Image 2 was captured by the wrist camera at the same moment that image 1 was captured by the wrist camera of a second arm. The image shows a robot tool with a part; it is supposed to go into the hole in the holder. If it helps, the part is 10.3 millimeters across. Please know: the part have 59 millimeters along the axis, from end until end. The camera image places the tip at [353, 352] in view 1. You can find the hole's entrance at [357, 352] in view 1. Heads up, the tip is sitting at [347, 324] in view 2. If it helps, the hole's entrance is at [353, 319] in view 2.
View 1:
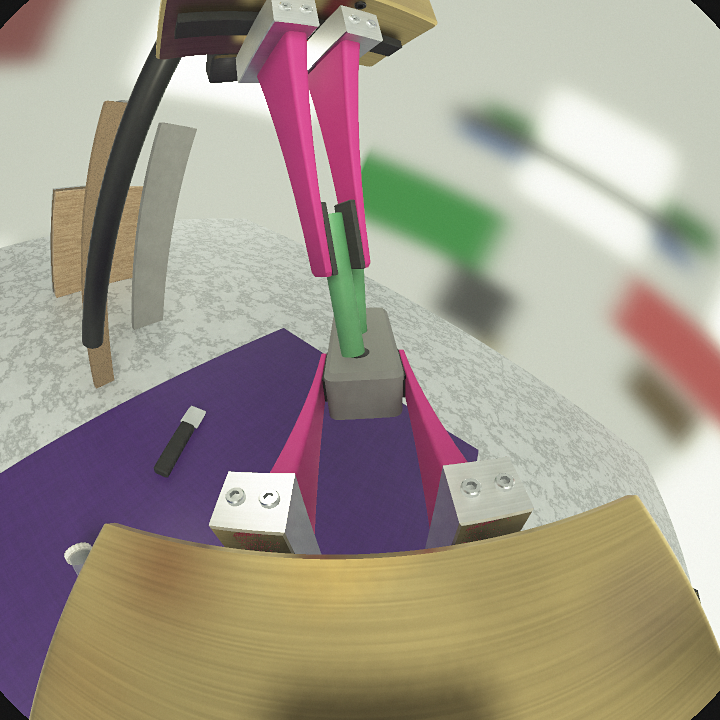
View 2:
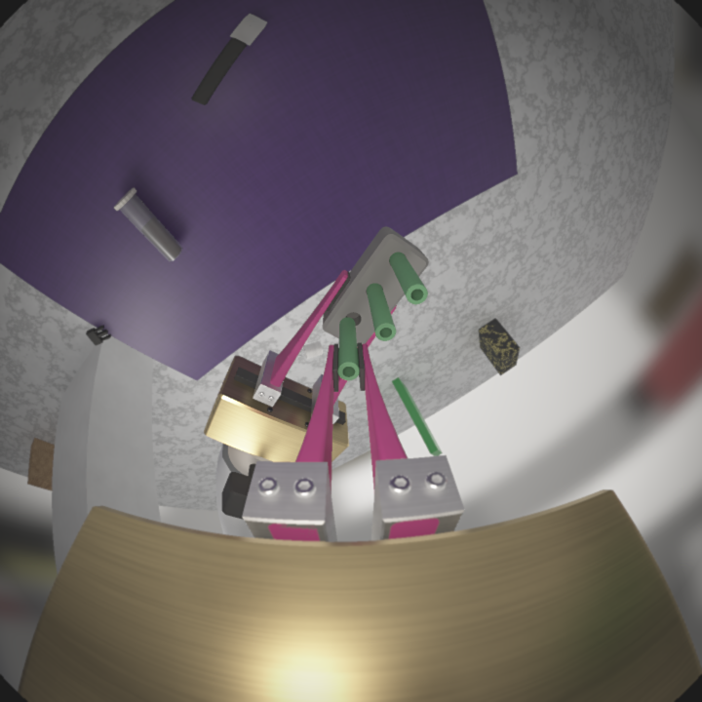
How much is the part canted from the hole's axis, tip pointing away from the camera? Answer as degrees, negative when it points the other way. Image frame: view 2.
9
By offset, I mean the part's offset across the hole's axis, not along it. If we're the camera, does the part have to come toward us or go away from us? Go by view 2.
toward us
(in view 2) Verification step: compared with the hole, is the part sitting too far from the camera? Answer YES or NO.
YES
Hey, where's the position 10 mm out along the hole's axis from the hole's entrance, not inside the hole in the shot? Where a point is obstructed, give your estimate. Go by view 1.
[356, 332]
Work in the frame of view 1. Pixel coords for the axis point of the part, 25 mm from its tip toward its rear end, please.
[343, 296]
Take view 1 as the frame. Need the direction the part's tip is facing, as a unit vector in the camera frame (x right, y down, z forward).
[0.15, 0.91, 0.39]
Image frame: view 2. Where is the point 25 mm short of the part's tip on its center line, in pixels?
[347, 340]
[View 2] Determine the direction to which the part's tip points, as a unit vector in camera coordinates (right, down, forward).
[-0.02, -0.46, 0.89]
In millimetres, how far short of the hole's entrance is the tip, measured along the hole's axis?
2 mm
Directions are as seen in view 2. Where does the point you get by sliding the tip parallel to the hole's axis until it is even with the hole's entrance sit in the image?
[347, 322]
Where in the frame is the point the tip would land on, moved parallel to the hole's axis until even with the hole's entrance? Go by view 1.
[353, 357]
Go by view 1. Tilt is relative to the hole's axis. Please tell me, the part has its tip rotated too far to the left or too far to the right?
Too far to the right.
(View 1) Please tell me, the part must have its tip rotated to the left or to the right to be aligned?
To the left.
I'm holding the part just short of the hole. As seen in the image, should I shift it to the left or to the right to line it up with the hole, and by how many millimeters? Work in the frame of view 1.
To the right, 2 mm
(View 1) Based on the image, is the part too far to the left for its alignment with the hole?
Yes
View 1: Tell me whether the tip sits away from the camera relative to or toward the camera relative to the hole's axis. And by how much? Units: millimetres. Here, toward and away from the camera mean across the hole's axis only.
4 mm toward
